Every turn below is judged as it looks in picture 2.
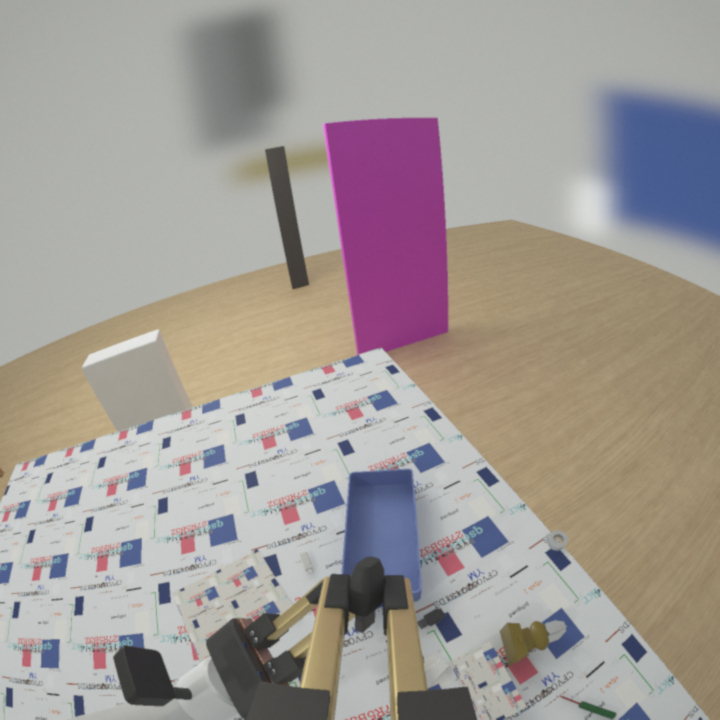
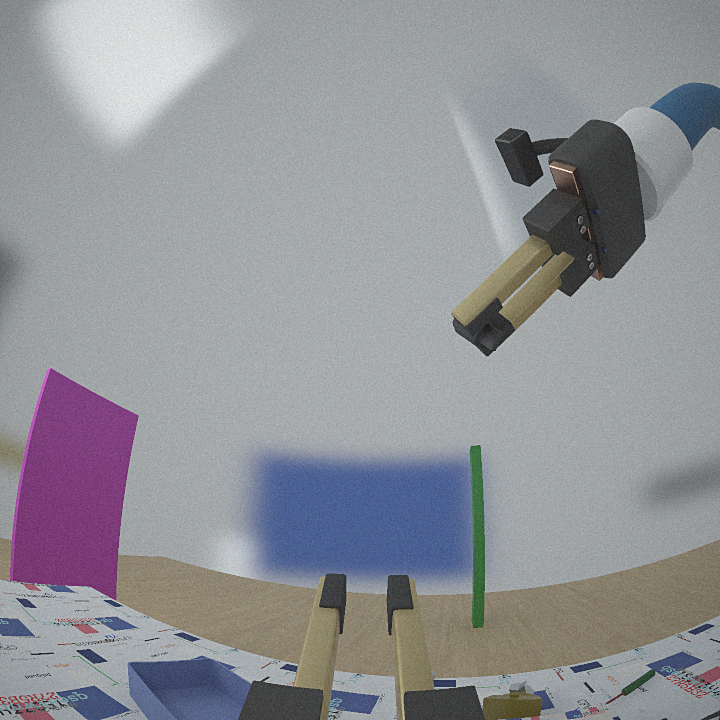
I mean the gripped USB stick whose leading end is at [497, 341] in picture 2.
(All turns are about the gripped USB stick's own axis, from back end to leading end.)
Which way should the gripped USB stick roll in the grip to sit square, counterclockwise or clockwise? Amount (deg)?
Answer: 30 degrees clockwise
